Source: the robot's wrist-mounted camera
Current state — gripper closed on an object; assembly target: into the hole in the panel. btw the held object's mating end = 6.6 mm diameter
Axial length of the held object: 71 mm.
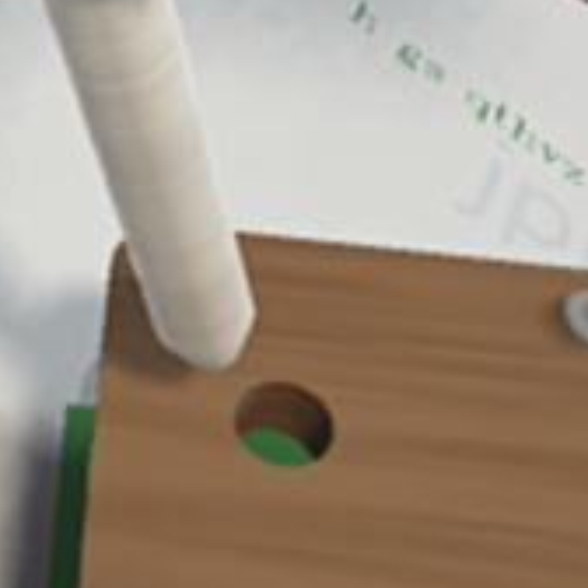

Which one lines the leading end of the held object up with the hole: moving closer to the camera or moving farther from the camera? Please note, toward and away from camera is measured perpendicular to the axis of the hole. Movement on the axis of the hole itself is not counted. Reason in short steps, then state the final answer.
Tip at (213, 349), hole at (283, 423)
Gap along the axis ≈ 9.6 mm
Pushed straight in, it lands at (196, 425)
Its miss has a component of 26.6 px closer to the camera
Scale that way ≈ 11.68 px/mm
Offset = 26.6 / 11.68 = 2.3 mm
Answer: farther
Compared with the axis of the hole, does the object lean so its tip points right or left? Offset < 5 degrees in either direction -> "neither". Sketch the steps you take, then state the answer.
Tip at (213, 349)
30 mm back along its center line: (118, 36)
If it were straight, that would be at (285, 28)
The difference has a component of 158.3 px left
At about 18.67 px/mm, that's 158.3 / 18.67 = 8.5 mm
Its rear end leans asin(8.5 / 30) = 16° that way, so its tip points right
Answer: right
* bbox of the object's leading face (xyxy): [188, 328, 238, 370]
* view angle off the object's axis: 36 degrees
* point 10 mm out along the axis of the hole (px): (307, 344)
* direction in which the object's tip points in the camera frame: [0.29, 0.66, 0.69]
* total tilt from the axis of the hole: 17 degrees
